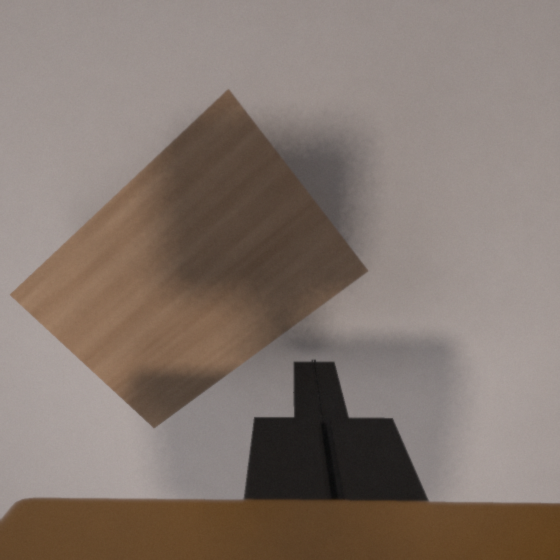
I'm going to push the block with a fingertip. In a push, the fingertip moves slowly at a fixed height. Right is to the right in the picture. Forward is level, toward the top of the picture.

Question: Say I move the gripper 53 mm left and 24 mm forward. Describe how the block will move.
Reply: It slides, and turns clockwise by about 40° (seen from above).

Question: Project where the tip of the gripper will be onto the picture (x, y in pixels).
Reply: (155, 311)

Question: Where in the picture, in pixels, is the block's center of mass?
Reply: (202, 264)

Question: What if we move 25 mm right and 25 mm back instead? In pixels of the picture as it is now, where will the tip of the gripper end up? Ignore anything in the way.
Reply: (378, 435)
